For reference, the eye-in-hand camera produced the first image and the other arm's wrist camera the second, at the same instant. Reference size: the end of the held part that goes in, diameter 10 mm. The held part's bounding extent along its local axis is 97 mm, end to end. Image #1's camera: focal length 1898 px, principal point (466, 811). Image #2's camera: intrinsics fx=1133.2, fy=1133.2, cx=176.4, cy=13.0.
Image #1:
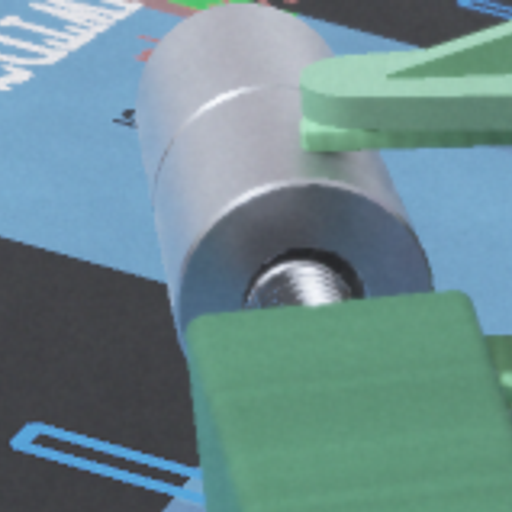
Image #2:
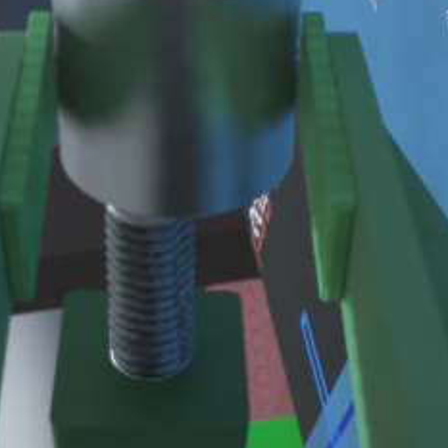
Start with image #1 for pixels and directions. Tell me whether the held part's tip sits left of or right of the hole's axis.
left

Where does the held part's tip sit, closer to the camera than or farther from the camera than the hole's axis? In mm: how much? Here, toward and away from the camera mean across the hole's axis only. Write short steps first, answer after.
Image #1: tip at (299, 311), hole at (306, 308)
Image #2: tip at (149, 194), hole at (176, 149)
Let g be the gap along the axis, d the offset away from image #1's camera, and s the offset to the right in image #1
s ≈ -0.7 mm
In image #1 it looks 0.0 mm out along the axis: 0.43 g + 0.9 d = 0.0
In image #2 it looks 4.9 mm out along the axis: 0.83 g + 0.12 d + 0.54 s = 4.9
Solving: g = 6.8 mm, d = -3.3 mm
Answer: 3.3 mm closer
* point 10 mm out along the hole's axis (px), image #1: (321, 356)
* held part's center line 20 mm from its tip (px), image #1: (332, 416)
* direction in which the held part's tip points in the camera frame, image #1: [-0.20, -0.62, 0.75]
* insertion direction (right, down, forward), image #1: [-0.20, -0.62, 0.75]
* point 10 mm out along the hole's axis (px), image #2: (176, 226)
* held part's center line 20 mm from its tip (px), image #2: (151, 334)
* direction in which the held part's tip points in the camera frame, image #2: [0.00, -0.89, -0.45]
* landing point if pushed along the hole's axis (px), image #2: (148, 142)
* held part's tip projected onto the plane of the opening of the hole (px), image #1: (289, 279)

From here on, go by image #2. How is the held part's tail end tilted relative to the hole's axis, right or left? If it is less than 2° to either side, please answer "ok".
ok

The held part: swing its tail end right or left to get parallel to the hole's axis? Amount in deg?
0°

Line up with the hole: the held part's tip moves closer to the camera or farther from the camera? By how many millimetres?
1.4 mm closer

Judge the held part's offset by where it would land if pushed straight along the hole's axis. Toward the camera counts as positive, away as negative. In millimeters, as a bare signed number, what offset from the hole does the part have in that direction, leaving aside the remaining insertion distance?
-1.4
